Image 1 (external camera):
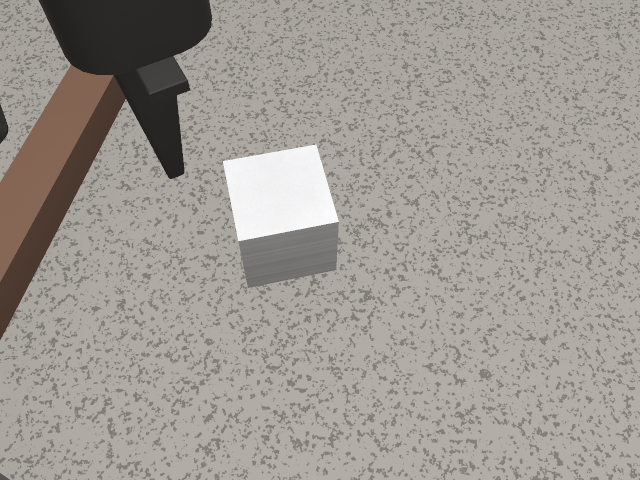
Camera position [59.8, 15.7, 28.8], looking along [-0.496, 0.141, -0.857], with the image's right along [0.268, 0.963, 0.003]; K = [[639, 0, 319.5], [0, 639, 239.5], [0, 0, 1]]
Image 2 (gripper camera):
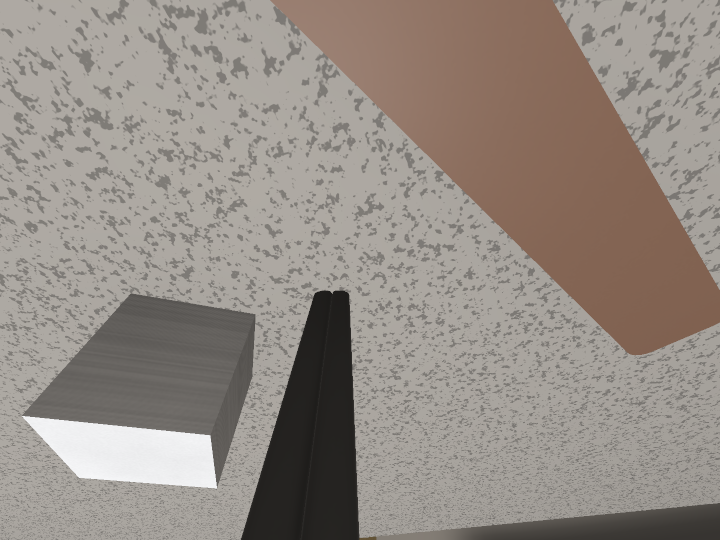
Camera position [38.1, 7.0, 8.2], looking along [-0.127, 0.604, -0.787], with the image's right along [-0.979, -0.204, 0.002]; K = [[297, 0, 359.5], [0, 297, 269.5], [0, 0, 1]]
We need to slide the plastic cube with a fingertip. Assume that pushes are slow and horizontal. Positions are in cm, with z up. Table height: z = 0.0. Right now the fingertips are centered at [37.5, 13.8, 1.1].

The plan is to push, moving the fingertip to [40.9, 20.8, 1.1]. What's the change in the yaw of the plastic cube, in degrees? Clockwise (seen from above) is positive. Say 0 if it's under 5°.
17
